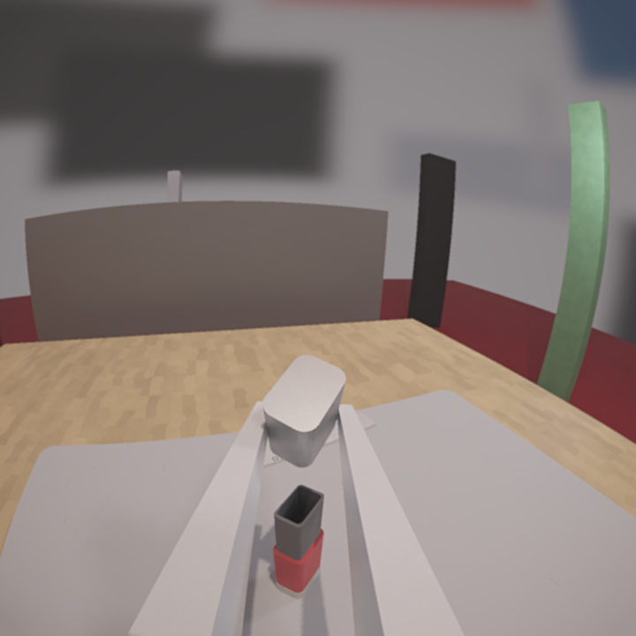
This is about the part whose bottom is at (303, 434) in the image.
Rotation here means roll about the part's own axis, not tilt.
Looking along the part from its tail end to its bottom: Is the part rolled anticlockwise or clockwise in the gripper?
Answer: clockwise
